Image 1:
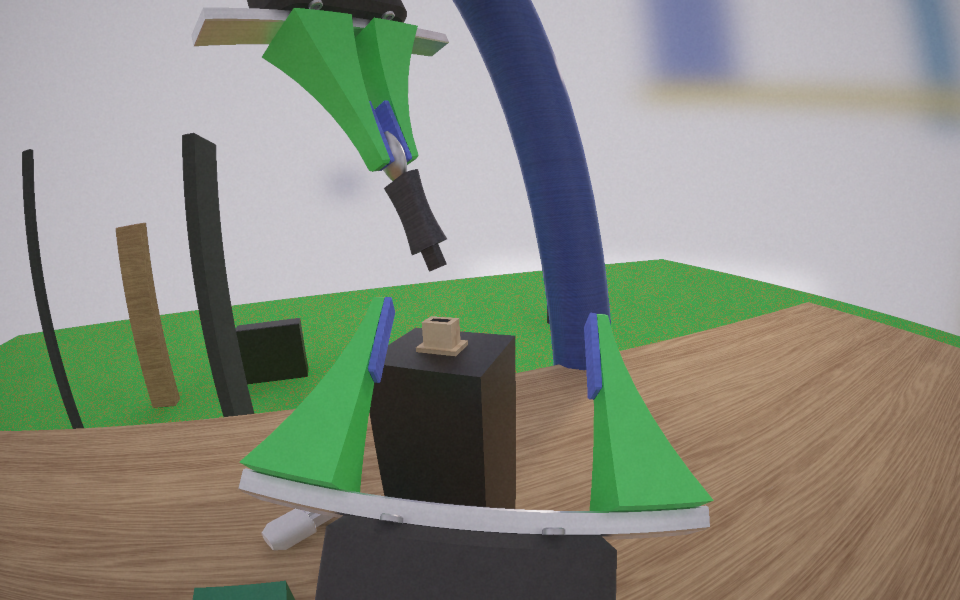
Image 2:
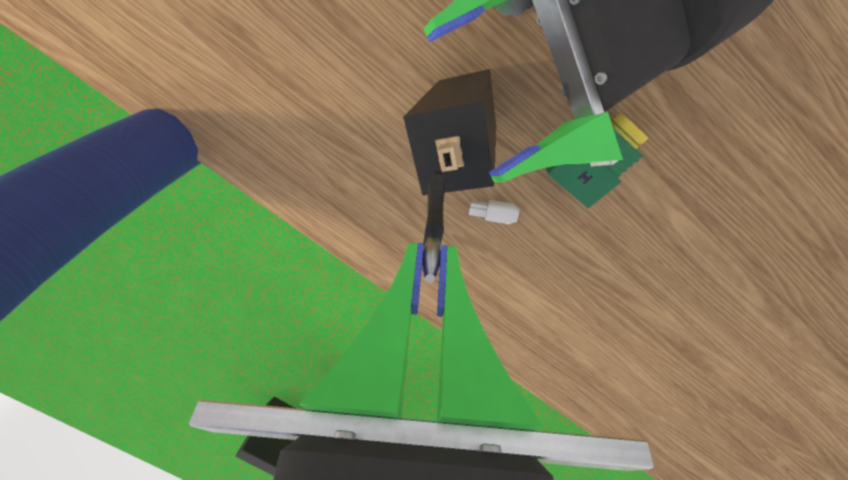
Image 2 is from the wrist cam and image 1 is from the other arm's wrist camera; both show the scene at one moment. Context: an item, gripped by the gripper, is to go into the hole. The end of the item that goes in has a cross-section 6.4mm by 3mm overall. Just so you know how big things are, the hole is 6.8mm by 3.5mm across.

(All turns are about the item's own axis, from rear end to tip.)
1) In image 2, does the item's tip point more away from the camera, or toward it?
Away
